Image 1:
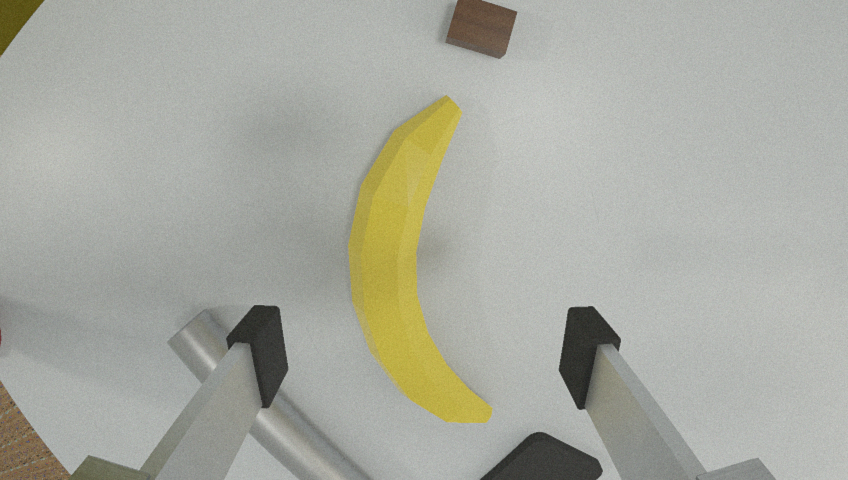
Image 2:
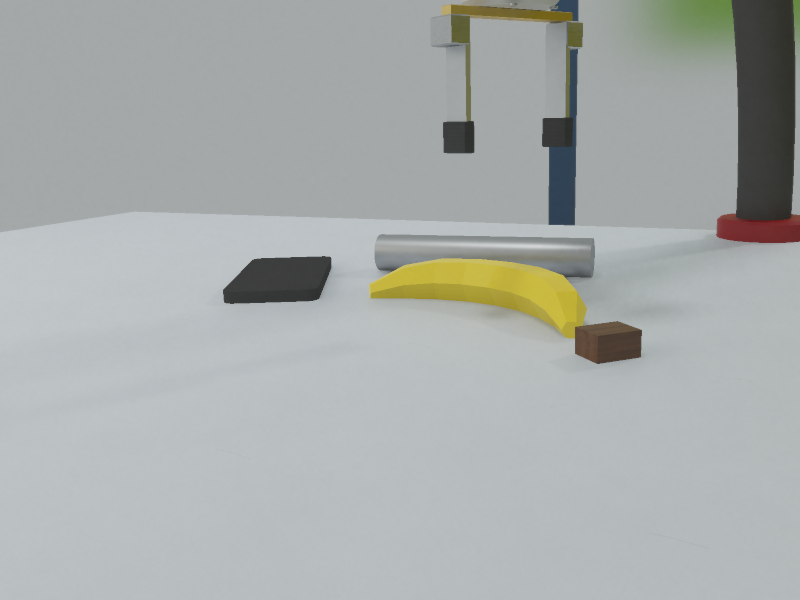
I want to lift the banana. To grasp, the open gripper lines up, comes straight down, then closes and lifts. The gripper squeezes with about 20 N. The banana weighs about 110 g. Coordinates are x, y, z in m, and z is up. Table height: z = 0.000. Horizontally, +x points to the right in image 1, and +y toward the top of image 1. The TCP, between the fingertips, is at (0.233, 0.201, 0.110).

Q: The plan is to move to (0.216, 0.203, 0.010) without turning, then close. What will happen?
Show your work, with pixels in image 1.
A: Open fingertips: (310, 238) and (467, 238)
Their height above the table: 0.010 m
Way in: clear.
The fingers overlap it by 0.018 m from their tips.
Width at the pads: 0.035 m
Once gripped, the pads press on it about 5° from head-on.
Weight: about 110 g
Center of mass: (406, 295), 0.029 m horizontally from the middle of where it's gripped
The pads can hold that.
Answer: It's held firmly, and lifts cleanly.
